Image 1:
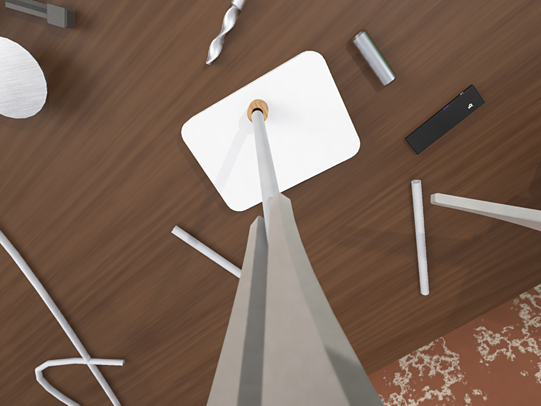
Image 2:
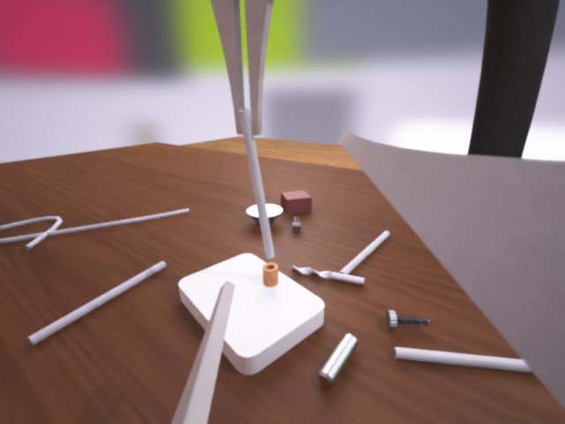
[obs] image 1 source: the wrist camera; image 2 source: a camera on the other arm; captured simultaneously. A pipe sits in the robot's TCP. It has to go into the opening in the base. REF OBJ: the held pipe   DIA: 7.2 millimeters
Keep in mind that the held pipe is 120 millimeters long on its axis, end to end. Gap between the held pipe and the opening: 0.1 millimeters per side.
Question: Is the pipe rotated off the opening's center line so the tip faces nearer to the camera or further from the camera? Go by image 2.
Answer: Further

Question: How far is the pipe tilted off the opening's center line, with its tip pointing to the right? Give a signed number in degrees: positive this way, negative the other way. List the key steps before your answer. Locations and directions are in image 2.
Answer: Tip at (270,256)
50 mm back along its center line: (261,204)
If it were straight, that would be at (268,200)
The difference has a component of 7.8 px to the left
At about 1.28 px/mm, that's 7.8 / 1.28 = 6.1 mm
Its rear end leans asin(6.1 / 50) = 7° that way, so its tip points to the right
So: 7

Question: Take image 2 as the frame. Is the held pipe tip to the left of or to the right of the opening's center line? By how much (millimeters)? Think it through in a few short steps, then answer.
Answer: Tip at (270,256), opening at (270,266)
Gap along the axis ≈ 11.1 mm
Pushed straight in, it lands at (270,267)
Its miss has a component of 0.6 px to the right
Scale that way ≈ 1.15 px/mm
Offset = 0.6 / 1.15 = 0.5 mm
So: Right, 0.5 mm

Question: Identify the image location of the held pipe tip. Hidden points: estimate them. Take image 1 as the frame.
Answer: (257,116)

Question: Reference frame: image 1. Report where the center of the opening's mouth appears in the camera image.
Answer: (257,113)

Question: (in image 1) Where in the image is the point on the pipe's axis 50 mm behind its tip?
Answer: (263,149)

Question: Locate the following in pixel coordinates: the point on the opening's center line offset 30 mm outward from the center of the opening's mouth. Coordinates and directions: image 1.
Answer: (255,123)

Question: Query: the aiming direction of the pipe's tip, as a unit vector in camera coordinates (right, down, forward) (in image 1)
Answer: [-0.10, -0.55, 0.83]

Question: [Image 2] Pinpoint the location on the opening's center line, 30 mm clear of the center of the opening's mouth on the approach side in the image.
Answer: (269,236)

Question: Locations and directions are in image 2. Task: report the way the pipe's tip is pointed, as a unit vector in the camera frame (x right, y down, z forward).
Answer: [0.13, 0.87, 0.48]

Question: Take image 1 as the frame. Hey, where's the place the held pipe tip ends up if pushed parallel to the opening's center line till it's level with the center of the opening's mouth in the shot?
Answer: (258,112)

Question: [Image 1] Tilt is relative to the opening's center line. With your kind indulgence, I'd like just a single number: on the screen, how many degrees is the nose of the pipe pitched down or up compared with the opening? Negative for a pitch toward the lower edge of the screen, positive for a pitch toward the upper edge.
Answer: +8°

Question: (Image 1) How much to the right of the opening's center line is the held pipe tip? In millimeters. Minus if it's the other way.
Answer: 0.4

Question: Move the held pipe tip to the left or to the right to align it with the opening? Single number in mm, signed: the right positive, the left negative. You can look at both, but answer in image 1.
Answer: -0.4
